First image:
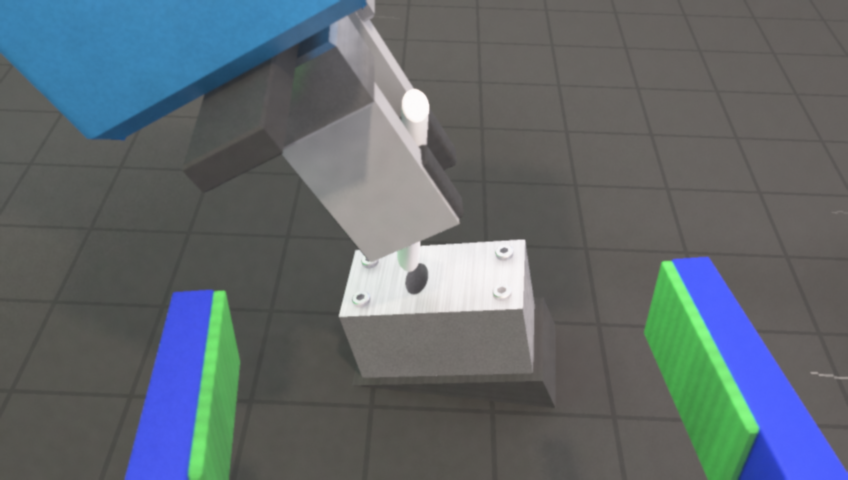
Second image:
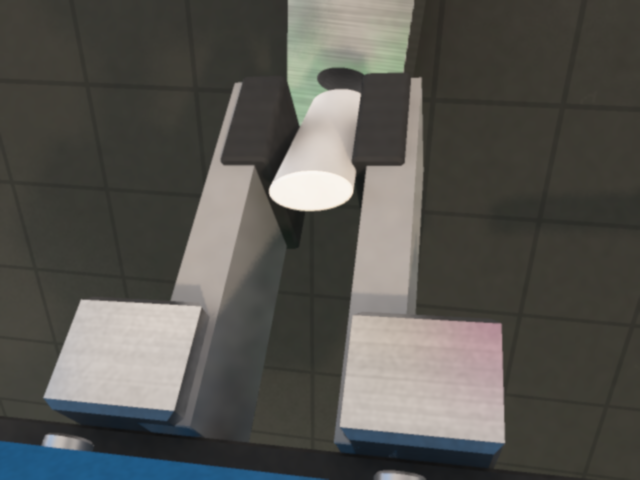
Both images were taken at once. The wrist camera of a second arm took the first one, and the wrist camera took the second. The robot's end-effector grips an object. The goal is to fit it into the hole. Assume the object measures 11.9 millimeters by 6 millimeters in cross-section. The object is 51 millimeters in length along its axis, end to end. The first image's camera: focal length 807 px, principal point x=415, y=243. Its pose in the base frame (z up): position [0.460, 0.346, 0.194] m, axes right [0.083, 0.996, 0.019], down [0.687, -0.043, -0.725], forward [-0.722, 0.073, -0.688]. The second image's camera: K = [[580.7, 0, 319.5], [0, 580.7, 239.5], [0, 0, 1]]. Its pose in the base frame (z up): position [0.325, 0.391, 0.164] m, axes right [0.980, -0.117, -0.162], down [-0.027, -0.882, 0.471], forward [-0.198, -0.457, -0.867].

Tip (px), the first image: x=408, y=256
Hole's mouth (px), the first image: x=416, y=278
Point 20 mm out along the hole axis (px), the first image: x=402, y=225
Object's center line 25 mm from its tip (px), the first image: x=411, y=188
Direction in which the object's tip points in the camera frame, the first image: [-0.04, 0.69, 0.73]
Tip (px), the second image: x=339, y=102
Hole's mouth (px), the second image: x=343, y=81
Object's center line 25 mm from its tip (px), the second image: x=328, y=137
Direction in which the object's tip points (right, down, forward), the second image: [0.11, -0.46, 0.88]
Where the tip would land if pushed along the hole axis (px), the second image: x=345, y=83
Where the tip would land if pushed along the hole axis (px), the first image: x=414, y=279
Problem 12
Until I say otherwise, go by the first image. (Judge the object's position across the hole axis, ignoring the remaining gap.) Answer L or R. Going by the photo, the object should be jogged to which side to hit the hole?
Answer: R
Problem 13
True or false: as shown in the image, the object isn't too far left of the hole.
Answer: False
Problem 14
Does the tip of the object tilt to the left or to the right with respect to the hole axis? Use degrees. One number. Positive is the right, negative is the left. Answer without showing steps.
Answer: -12.3
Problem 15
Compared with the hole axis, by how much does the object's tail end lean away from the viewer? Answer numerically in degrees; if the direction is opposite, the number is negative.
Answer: -7.2
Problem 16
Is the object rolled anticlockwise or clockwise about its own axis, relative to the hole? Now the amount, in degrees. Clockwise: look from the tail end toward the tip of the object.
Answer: 9.2° anticlockwise
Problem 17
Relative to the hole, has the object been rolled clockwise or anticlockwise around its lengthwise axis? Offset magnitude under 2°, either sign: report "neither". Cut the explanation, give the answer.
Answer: Anticlockwise
